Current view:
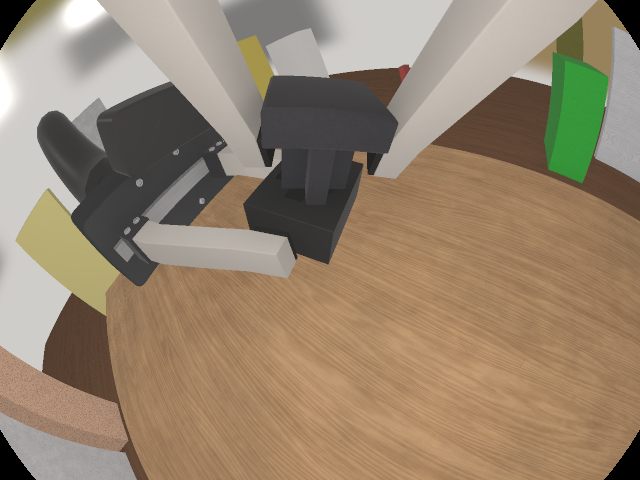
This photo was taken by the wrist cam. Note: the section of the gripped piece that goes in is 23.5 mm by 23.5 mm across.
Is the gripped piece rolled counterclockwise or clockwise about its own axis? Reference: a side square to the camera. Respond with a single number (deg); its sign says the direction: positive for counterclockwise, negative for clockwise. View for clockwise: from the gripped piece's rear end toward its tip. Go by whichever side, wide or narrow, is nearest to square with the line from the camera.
9
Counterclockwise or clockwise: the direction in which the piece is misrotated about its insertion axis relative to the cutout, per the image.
counterclockwise
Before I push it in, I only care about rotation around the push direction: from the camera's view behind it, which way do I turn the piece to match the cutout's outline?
Clockwise
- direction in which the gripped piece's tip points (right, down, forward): [-0.11, 0.58, 0.80]
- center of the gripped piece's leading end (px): (313, 182)
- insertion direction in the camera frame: [-0.05, 0.61, 0.79]
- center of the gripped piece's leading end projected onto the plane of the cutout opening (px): (312, 184)
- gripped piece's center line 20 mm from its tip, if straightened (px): (315, 135)
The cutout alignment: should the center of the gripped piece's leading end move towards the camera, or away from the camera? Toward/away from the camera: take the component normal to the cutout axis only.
away
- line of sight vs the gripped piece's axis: 50°
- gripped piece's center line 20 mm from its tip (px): (318, 136)
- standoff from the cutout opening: 0.9 mm
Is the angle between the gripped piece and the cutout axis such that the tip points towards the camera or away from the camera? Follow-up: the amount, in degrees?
1° away
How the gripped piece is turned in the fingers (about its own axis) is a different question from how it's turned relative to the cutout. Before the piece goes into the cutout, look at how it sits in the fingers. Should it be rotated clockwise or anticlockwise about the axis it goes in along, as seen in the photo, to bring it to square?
It should be rotated clockwise.
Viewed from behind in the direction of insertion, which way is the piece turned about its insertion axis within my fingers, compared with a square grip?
Anticlockwise
